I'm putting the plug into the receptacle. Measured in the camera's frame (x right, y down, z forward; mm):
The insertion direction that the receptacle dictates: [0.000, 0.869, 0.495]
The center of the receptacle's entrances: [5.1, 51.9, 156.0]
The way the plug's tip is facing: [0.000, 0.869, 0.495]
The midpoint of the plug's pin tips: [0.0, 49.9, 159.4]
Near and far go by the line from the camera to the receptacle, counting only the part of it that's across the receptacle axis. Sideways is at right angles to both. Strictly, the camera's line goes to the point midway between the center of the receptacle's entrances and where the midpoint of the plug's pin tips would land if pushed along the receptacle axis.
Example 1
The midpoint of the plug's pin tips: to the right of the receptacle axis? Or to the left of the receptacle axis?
Left
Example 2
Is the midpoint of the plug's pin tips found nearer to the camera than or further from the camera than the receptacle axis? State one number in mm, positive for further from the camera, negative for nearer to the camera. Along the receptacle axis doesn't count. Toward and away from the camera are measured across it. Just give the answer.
3.8
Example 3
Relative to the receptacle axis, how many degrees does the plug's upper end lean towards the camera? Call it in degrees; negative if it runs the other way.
0.0
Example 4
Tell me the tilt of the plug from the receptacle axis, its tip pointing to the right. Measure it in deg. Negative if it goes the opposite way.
0.0
